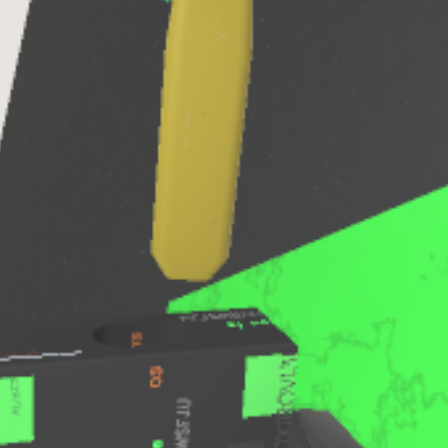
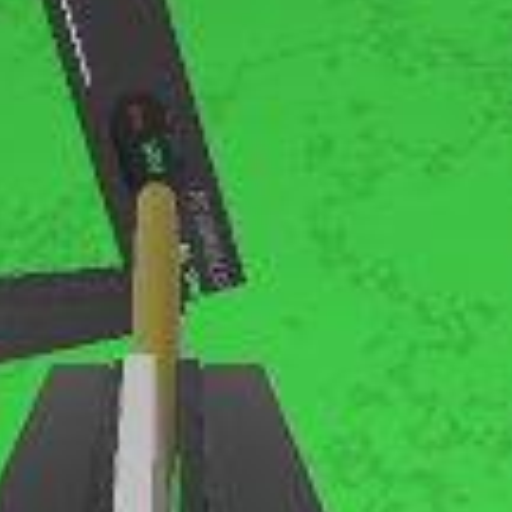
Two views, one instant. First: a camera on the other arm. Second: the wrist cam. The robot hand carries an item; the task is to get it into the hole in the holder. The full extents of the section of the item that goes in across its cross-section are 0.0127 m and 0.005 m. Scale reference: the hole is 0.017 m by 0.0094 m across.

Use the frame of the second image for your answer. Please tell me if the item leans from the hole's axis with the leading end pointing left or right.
right
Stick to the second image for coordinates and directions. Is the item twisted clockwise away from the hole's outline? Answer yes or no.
Yes
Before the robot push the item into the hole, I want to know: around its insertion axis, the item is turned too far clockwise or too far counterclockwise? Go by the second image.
Too far clockwise
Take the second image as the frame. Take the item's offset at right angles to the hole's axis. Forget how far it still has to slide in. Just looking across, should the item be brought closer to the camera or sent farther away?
closer
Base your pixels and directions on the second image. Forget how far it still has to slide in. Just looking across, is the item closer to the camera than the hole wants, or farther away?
farther away
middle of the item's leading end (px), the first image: (188, 276)
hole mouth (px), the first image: (142, 333)
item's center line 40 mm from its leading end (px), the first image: (211, 24)
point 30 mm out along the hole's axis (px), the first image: (148, 155)
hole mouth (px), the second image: (148, 148)
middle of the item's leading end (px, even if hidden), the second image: (159, 217)
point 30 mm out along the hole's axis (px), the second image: (170, 210)
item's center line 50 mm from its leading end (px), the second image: (156, 385)
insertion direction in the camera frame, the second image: [-0.10, -0.16, 0.98]
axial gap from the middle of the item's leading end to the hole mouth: 10.2 mm
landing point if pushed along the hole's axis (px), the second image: (152, 195)
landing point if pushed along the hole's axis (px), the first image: (185, 333)
